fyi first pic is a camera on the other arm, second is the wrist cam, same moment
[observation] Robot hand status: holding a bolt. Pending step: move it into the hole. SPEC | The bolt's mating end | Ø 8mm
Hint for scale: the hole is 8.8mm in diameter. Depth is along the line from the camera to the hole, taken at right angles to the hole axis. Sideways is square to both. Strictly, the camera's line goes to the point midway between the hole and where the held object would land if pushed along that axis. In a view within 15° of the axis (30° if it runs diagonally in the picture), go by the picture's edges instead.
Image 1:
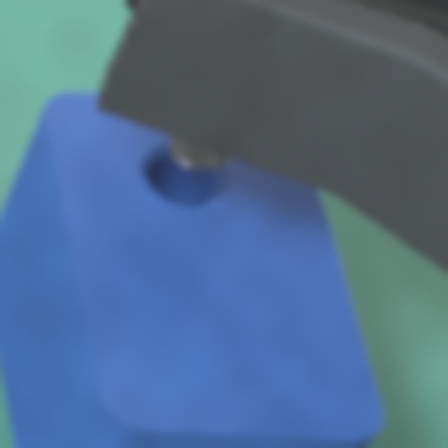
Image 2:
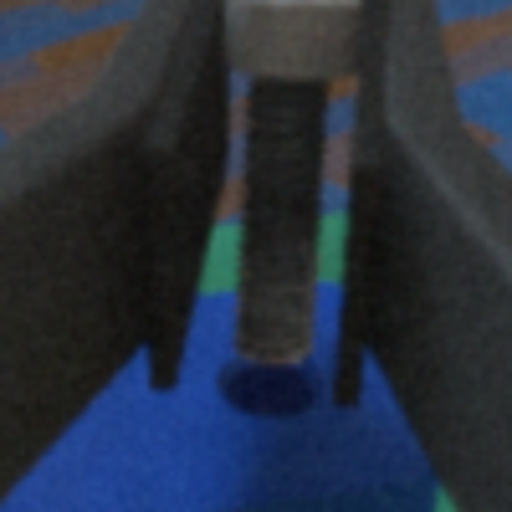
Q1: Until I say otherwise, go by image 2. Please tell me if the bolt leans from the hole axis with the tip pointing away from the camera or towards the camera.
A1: towards
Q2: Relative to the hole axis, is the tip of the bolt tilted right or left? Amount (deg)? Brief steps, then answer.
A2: Tip at [272, 349]
30 mm back along its center line: [292, 37]
If it were straight, that would be at [284, 64]
The difference has a component of 6.0 px right
At about 11.47 px/mm, that's 6.0 / 11.47 = 0.5 mm
Its top leans asin(0.5 / 30) = 1° that way, so its tip points left
Answer: 1° left
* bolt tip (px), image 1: [204, 148]
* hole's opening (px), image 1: [184, 175]
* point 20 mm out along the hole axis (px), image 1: [245, 52]
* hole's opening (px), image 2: [270, 383]
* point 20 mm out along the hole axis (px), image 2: [277, 209]
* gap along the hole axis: 4.7 mm
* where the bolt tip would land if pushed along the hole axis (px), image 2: [271, 387]
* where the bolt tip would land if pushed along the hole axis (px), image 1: [190, 176]
